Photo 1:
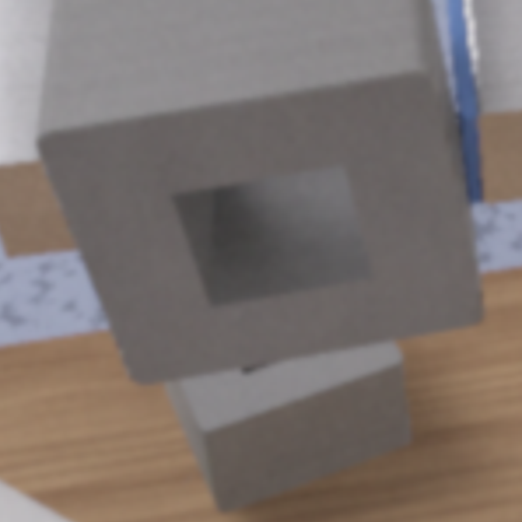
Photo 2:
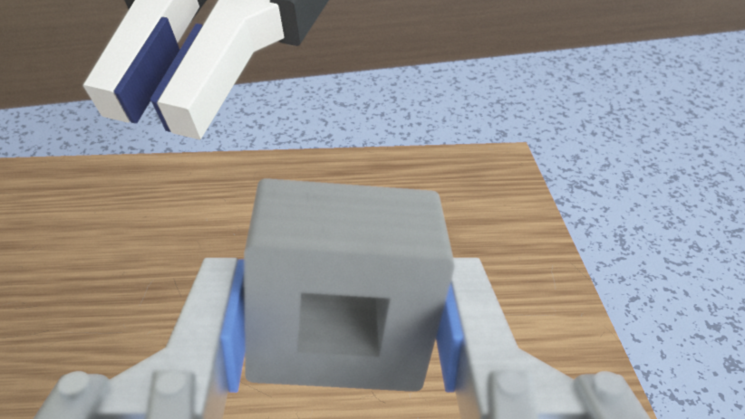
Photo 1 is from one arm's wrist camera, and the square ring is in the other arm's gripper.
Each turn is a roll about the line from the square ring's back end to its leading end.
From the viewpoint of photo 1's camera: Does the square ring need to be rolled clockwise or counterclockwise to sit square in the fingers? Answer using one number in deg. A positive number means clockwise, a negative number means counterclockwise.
5
